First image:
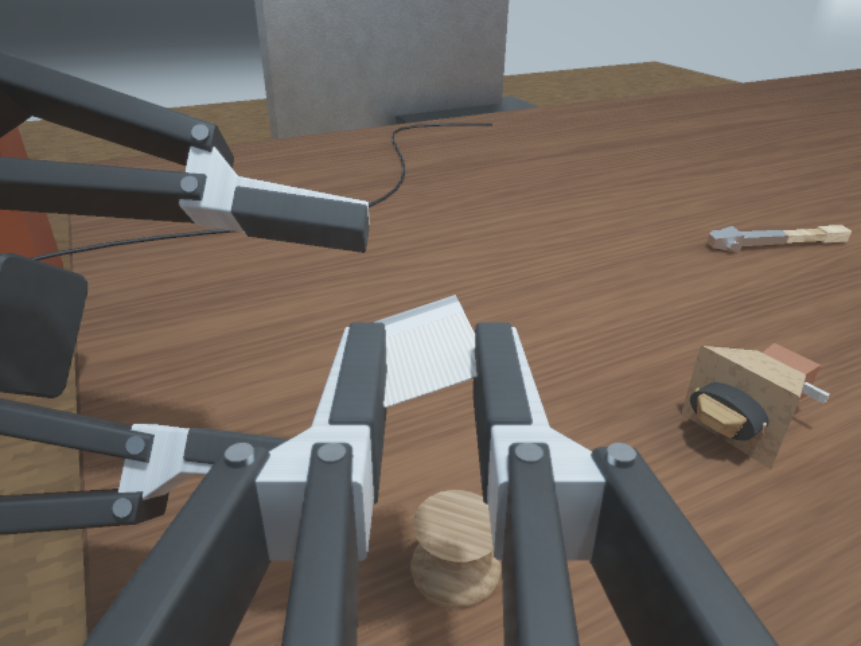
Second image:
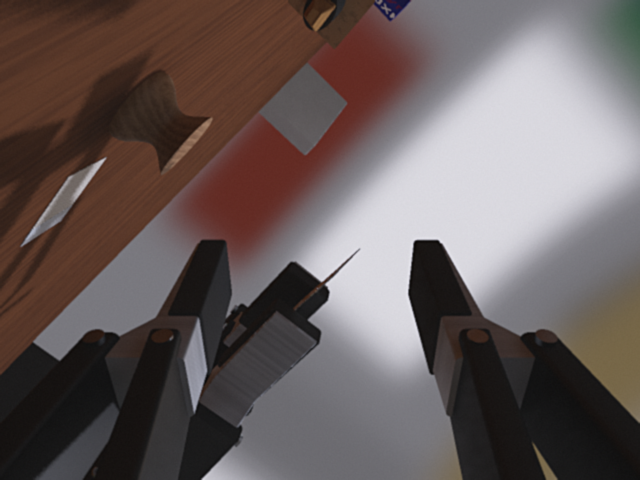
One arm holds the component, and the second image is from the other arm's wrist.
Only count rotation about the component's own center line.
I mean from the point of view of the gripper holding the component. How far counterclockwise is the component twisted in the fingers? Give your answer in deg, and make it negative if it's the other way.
+15.2
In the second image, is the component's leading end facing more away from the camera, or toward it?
Toward
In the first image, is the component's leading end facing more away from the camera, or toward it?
Away
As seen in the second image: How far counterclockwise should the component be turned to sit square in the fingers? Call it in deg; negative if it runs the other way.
+15.2
